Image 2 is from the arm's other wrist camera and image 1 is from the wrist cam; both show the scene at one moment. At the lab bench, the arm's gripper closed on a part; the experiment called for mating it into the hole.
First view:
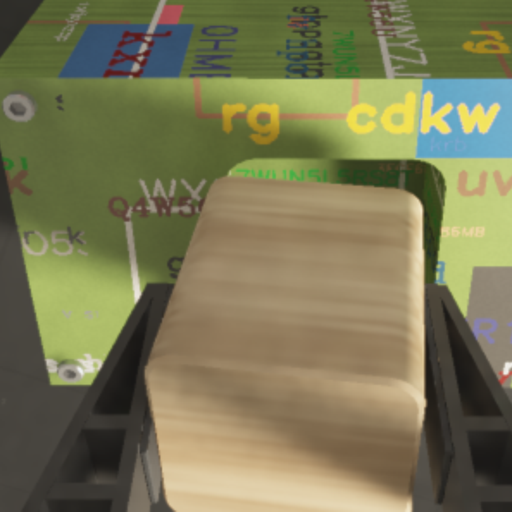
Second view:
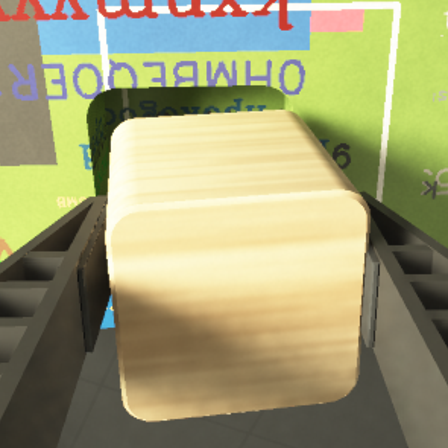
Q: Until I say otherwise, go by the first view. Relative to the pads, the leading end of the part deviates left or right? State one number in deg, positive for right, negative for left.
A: +7
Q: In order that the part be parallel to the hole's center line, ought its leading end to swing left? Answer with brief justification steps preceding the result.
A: Leading end at (313, 259)
30 mm back along its center line: (293, 387)
If it were straight, that would be at (316, 382)
The difference has a component of 23.5 px left
At about 6.13 px/mm, that's 23.5 / 6.13 = 3.8 mm
Its rear end leans asin(3.8 / 30) = 7° that way, so its leading end points right
So: yes
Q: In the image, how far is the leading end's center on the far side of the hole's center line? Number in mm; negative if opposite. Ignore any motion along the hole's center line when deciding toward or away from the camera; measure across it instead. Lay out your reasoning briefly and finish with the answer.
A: The first view: leading end at (313, 259), hole at (332, 247)
The second view: leading end at (211, 203), hole at (193, 182)
Let g be the gap along the axis, d the offset away from the first view's camera, and s the offset to the right in the first view
s ≈ -4.0 mm
In the first view it looks 2.2 mm out along the axis: 0.64 g + 0.77 d + 0.01 s = 2.2
In the second view it looks 4.1 mm out along the axis: 0.43 g - 0.89 d + 0.15 s = 4.1
Solving: g = 6.2 mm, d = -2.3 mm
So: -2.3
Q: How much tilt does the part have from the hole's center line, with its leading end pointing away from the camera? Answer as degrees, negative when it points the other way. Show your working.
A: If it were straight, the part would be seen about 41° from end-on
It's seen about 44° from end-on
Its rear end leans 44 - 41 = 3° away from the camera, so its leading end points towards the camera
So: -3
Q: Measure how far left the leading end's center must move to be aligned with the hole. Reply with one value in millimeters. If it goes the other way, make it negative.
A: -4.0
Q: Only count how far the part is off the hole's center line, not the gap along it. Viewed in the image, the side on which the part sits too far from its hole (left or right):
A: Left
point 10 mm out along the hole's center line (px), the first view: (334, 281)
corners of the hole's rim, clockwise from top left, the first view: (221, 158), (449, 159), (430, 326), (230, 325)
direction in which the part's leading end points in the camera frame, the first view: [0.13, -0.52, 0.84]
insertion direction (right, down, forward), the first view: [0.01, -0.48, 0.88]
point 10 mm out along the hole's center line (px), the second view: (191, 203)
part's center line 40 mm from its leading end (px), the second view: (239, 305)
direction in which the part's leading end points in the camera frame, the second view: [-0.13, -0.41, 0.90]
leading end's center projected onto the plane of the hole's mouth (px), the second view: (212, 190)
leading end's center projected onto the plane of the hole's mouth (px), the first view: (312, 239)
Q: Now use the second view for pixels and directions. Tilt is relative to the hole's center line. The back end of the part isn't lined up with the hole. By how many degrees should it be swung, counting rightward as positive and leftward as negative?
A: -7°
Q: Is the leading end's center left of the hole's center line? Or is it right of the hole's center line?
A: right
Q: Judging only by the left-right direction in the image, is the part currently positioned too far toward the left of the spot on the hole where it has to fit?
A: No
